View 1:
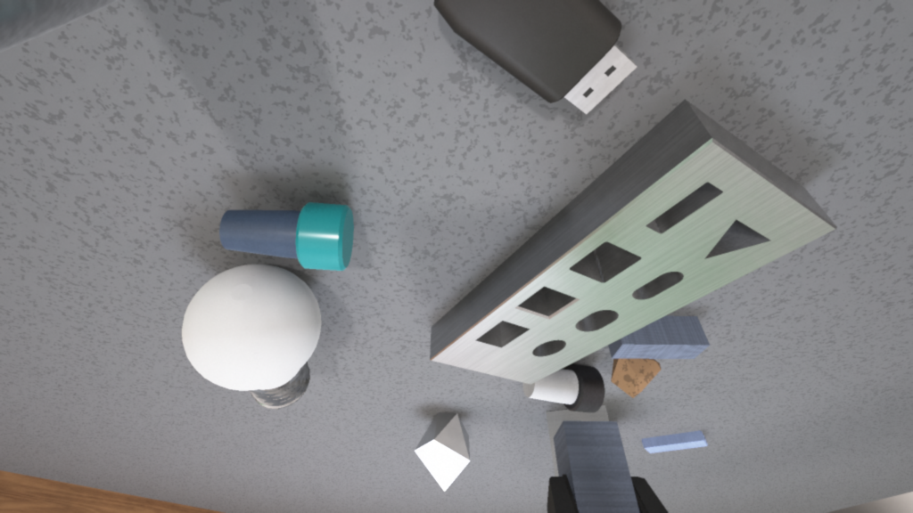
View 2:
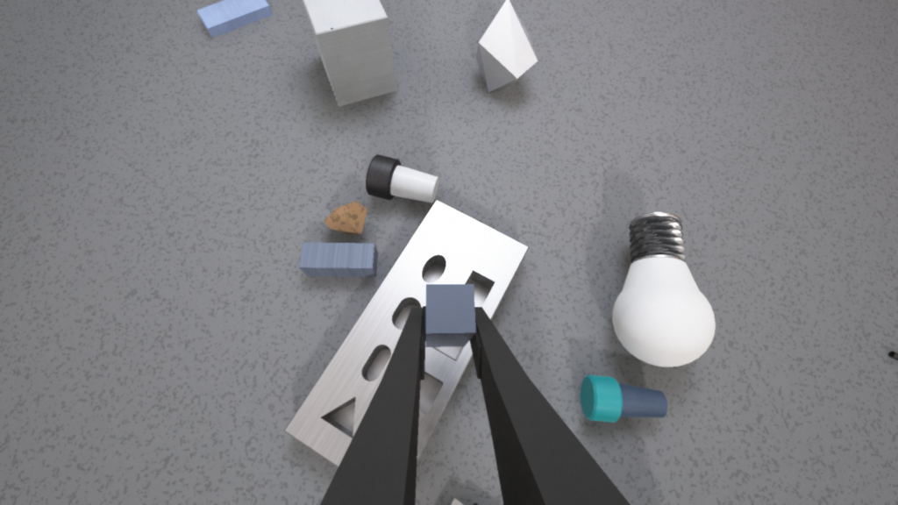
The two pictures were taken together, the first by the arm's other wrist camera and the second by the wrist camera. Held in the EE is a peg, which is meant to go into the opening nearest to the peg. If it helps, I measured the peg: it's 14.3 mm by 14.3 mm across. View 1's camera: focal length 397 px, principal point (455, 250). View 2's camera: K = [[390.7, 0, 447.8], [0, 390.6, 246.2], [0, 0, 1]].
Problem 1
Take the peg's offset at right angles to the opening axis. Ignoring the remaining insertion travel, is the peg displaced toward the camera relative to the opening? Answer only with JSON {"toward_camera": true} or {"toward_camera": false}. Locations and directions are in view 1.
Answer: {"toward_camera": true}

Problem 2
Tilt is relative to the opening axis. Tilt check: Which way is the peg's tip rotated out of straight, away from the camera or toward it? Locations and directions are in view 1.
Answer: The tip is rotated 3° away from the camera.

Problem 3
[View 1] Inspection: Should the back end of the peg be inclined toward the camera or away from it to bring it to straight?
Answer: The back end should be inclined 3° away from the camera.

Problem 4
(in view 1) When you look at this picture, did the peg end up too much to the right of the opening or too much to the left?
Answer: right
